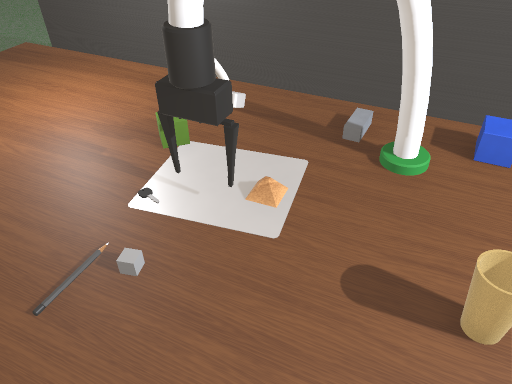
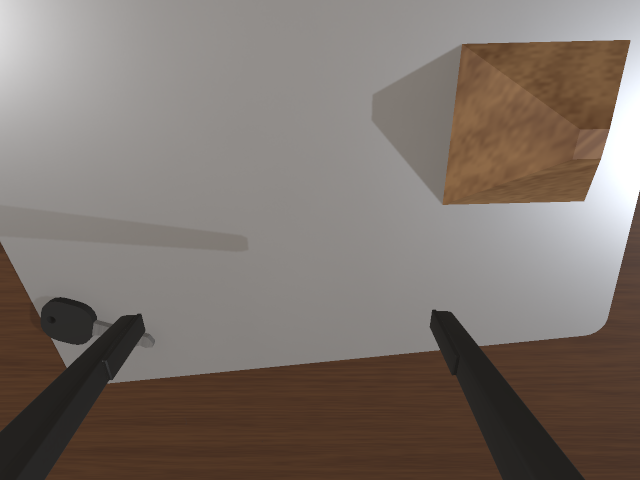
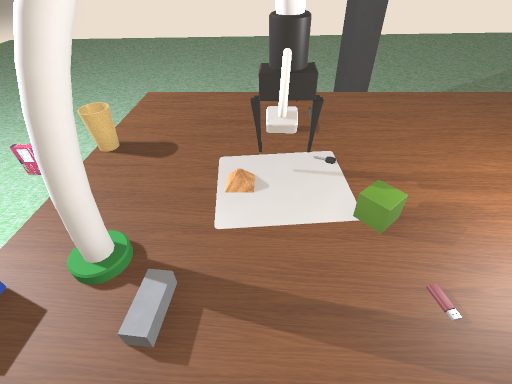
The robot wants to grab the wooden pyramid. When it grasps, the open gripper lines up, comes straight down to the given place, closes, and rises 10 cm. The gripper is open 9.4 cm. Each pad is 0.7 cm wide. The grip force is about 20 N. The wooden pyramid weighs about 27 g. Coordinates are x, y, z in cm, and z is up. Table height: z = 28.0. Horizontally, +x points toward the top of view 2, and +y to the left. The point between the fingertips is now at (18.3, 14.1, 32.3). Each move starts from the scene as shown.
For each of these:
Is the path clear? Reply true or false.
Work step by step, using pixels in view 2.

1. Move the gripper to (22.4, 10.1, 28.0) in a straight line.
Path of the gripper's tip: (287, 319) to (395, 165)
Height above the table: 4.3 cm to 0.0 cm
After 5.4 cm, a finger hits the wooden pyramid at (499, 190).
Answer: false

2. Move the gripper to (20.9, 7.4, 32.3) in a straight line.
Path of the gripper's tip: (287, 319) to (506, 248)
Height above the table: 4.3 cm to 4.3 cm
Nothing is in the way.
Answer: true
